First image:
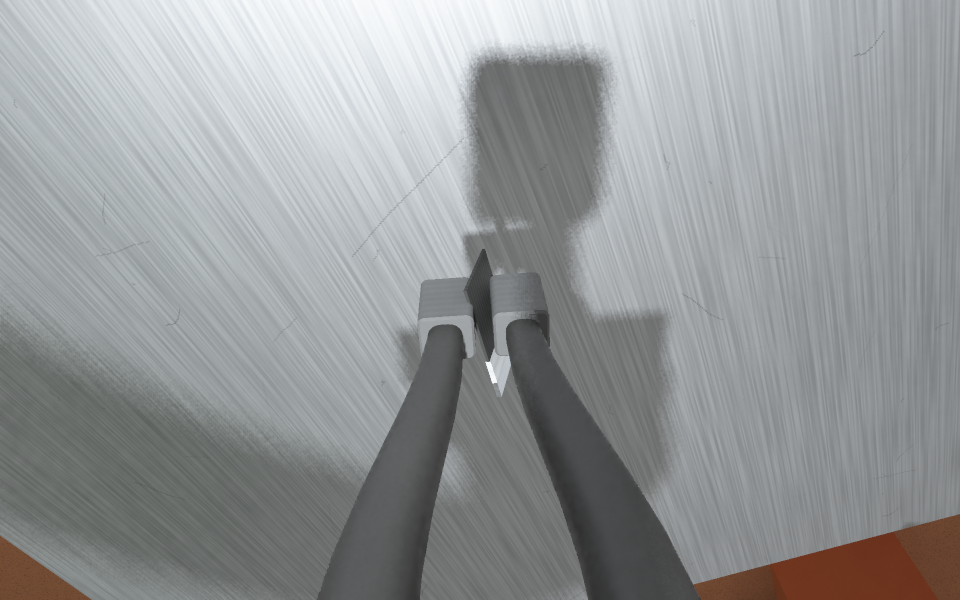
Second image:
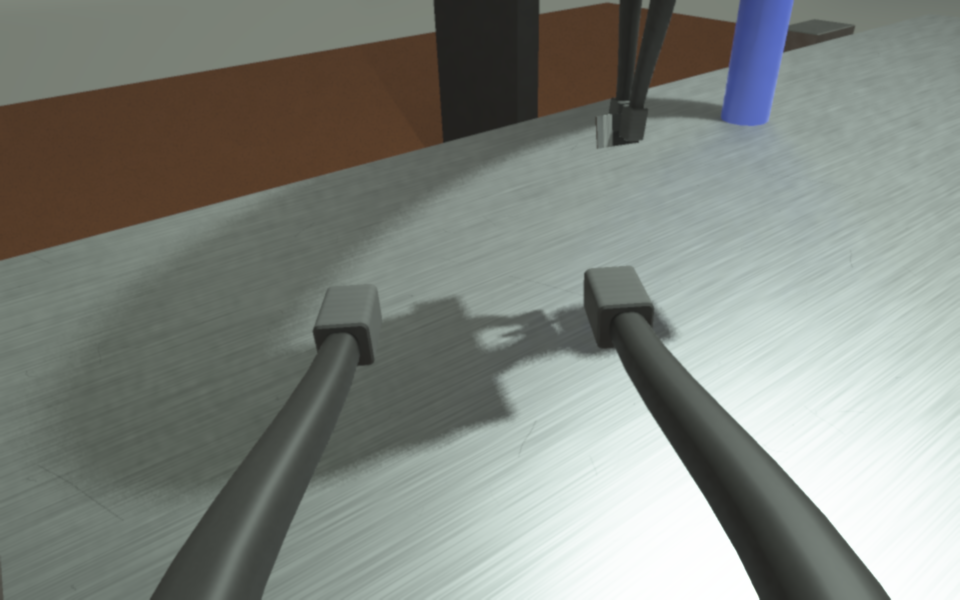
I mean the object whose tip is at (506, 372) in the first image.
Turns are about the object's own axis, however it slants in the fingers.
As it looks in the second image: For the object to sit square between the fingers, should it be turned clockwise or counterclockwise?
Clockwise
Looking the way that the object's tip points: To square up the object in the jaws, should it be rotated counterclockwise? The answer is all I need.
Yes
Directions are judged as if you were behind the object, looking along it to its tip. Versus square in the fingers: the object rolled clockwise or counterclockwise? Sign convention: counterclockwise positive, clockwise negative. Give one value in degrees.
-15
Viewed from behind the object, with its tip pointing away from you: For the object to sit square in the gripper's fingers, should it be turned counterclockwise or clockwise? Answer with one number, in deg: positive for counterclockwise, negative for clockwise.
15
